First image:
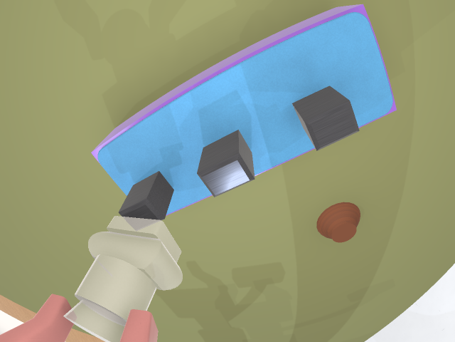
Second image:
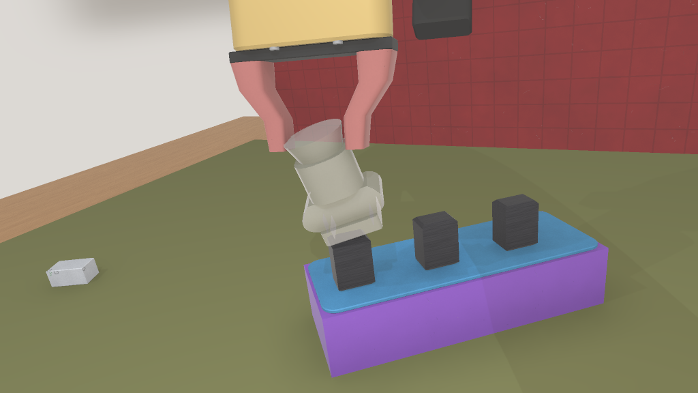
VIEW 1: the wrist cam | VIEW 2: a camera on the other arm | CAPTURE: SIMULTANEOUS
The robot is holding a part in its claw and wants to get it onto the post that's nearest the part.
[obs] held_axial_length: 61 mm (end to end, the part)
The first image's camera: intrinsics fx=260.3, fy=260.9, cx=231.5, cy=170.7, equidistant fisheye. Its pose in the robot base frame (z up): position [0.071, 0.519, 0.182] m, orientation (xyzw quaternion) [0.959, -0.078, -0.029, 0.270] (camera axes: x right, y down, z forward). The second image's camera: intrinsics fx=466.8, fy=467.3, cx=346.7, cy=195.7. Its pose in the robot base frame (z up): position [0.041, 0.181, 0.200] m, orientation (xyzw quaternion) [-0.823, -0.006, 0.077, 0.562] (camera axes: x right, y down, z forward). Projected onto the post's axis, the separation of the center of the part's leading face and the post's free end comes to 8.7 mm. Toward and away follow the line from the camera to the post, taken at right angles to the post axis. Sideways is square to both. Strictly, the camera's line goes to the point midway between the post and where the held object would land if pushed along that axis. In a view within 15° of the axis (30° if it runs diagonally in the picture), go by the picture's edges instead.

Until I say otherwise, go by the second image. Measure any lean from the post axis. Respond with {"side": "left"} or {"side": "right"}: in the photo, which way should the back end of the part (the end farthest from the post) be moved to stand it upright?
{"side": "right"}
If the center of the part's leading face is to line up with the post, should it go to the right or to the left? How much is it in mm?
Left, 4.7 mm
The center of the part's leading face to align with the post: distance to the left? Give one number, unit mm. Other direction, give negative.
4.7
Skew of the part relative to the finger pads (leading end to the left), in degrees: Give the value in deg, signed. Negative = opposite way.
-14
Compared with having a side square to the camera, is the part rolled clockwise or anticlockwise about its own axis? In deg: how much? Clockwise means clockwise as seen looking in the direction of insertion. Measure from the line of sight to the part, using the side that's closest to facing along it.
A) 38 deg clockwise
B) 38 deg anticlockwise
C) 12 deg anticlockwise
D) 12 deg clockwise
D
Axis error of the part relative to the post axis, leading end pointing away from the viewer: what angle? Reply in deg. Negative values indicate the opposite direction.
4
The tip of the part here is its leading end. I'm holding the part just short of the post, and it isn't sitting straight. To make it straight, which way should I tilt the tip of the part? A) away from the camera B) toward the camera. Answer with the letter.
B
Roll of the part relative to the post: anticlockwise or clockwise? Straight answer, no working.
Clockwise
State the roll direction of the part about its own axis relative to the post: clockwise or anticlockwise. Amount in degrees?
Clockwise, 17 deg
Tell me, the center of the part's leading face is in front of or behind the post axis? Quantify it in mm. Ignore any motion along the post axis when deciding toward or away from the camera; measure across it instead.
In front, 5.5 mm
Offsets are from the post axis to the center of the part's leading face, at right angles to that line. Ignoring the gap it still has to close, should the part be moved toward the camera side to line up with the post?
No
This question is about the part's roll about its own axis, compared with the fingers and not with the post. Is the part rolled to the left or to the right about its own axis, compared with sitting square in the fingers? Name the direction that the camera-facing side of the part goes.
Right
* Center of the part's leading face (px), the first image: [147, 234]
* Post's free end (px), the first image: [139, 218]
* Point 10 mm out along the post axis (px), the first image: [134, 230]
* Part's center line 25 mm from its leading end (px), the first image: [127, 271]
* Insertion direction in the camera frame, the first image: [0.01, -0.52, 0.85]
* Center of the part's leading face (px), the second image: [354, 226]
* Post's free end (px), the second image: [348, 236]
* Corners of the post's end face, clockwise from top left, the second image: [330, 235], [360, 228], [366, 237], [334, 244]
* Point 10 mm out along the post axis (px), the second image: [346, 221]
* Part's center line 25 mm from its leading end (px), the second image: [338, 190]
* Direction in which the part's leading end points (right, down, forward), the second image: [0.37, 0.83, 0.41]
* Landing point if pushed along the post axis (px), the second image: [356, 239]
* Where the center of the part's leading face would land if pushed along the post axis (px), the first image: [151, 223]
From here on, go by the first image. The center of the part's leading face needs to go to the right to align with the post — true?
No
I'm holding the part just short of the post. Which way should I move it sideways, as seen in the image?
Left.
